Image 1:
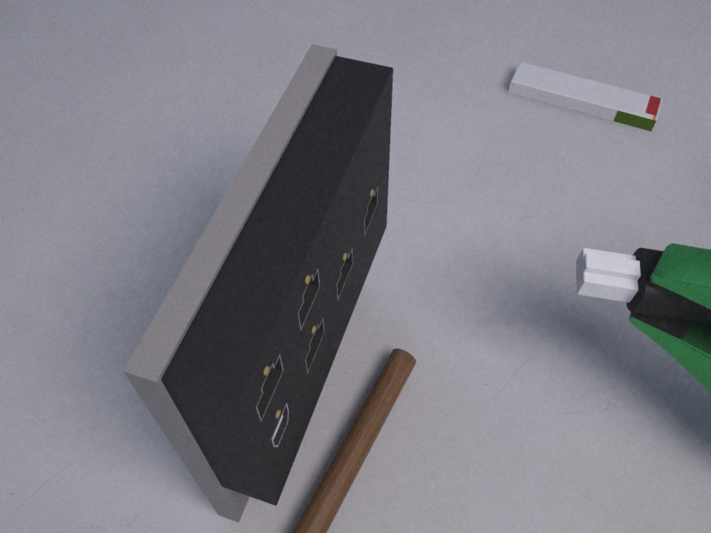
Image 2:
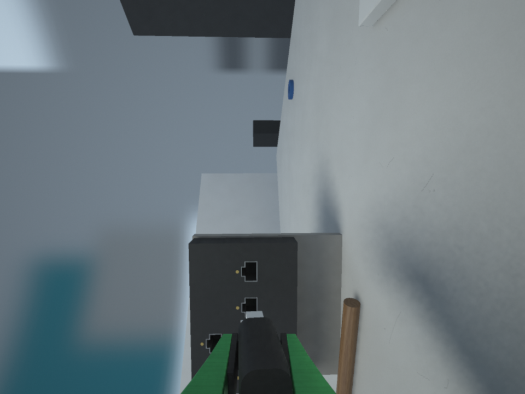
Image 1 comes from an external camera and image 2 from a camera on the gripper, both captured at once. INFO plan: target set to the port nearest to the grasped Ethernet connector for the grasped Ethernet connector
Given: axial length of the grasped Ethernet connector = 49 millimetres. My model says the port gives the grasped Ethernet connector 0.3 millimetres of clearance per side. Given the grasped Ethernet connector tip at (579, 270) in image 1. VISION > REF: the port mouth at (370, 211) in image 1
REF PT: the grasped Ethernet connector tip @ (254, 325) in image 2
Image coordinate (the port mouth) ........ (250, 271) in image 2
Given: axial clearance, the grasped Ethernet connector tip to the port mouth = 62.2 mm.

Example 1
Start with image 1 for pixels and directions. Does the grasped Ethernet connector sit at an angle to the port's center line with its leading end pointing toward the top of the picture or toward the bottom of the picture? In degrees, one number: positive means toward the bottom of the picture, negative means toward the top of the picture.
5
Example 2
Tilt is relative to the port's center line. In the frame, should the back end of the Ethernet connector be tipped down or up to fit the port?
down
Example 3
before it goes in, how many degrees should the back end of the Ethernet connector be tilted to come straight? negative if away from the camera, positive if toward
+8°
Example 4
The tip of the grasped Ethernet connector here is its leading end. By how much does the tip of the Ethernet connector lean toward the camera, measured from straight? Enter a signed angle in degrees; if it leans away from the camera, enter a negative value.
8°
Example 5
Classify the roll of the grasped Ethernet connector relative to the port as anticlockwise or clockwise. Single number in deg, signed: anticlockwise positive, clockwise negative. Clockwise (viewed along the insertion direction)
0
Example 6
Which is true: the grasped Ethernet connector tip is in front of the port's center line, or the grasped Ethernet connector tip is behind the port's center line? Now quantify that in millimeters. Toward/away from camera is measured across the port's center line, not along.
behind, 1 mm
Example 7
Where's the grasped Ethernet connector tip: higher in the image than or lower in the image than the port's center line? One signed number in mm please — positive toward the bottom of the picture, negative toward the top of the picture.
2
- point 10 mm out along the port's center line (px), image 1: (403, 219)
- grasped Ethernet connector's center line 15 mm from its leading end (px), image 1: (633, 279)
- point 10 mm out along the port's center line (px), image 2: (250, 277)
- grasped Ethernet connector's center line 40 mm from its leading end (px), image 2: (263, 383)
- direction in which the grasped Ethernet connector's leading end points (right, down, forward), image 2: [-0.09, 0.09, 0.99]
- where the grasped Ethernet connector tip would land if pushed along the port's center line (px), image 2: (253, 272)
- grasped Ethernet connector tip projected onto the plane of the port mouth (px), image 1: (370, 217)
